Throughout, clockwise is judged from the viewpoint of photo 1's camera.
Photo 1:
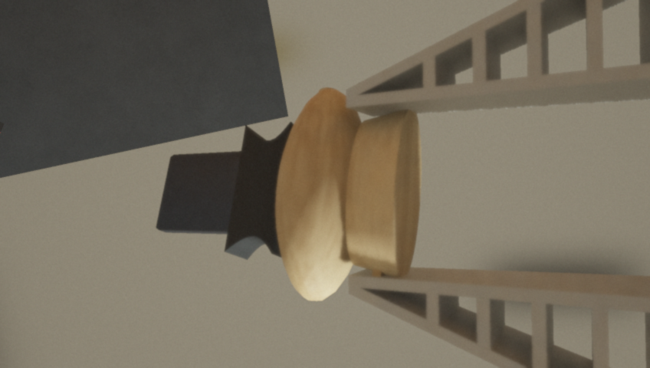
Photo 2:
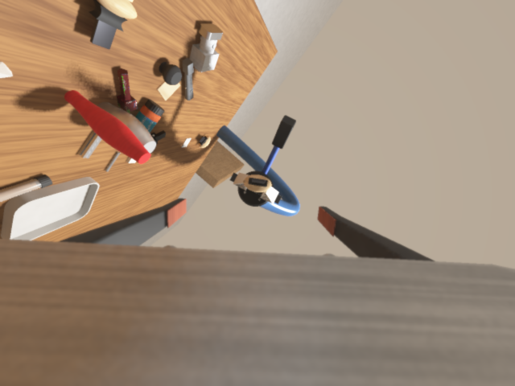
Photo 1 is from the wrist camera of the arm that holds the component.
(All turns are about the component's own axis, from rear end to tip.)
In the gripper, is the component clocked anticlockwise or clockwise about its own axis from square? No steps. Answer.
clockwise
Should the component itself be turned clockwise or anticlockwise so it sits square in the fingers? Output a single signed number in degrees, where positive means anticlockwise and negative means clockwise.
+17
